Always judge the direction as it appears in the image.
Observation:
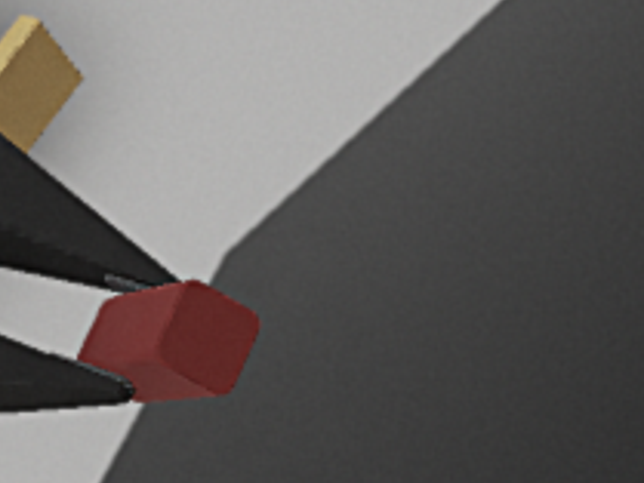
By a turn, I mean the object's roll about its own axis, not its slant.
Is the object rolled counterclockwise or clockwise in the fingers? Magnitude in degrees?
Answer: counterclockwise, 10°
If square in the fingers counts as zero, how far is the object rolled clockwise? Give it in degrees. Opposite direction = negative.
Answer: -10
